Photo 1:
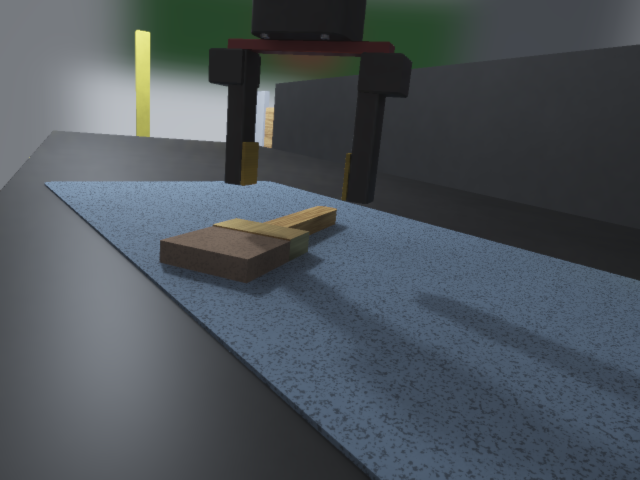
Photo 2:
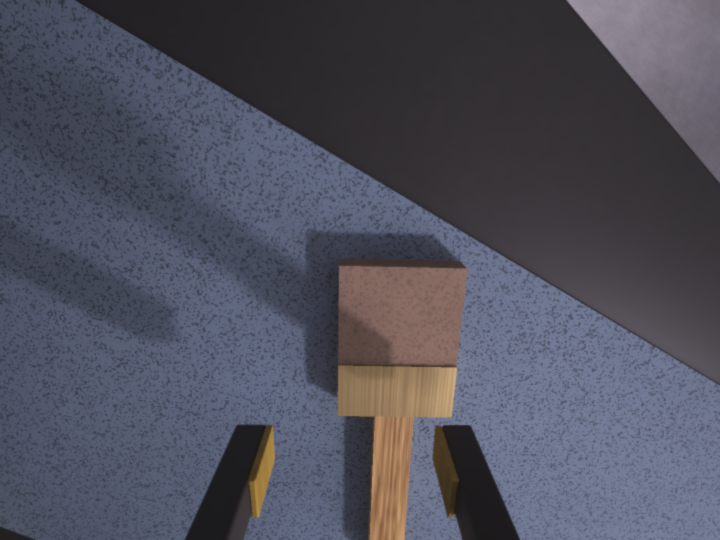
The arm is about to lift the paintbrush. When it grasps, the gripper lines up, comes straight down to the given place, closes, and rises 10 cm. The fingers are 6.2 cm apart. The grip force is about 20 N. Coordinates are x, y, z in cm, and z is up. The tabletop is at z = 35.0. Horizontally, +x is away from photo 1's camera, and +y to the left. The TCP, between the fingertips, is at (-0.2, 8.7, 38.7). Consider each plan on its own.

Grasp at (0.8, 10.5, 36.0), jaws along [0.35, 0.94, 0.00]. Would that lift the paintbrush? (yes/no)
yes

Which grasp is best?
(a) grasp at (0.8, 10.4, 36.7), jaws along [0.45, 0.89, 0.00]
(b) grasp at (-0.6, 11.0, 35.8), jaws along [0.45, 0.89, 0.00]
(b)

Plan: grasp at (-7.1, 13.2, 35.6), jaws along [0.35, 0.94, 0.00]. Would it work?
No
